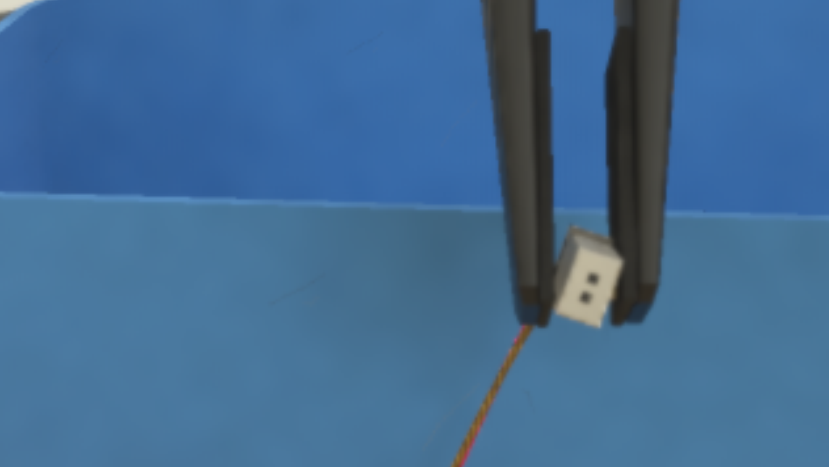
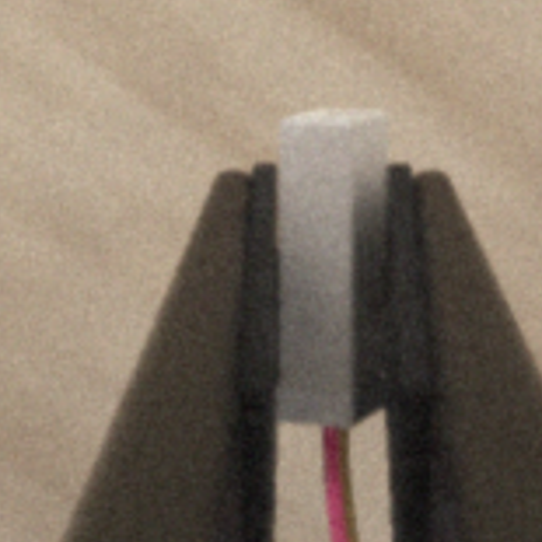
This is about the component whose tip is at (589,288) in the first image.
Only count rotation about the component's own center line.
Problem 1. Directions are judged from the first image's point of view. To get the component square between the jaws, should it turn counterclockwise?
Yes
